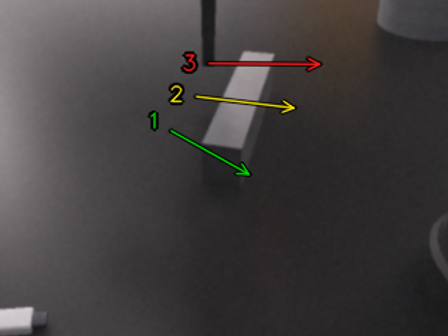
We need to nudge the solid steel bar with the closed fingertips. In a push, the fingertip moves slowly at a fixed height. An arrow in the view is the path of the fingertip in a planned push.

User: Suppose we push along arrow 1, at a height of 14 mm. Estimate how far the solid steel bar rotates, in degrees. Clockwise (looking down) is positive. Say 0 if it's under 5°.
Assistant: -20

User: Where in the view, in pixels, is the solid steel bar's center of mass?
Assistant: [242, 112]

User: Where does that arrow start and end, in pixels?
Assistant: From [170, 130] to [248, 174]
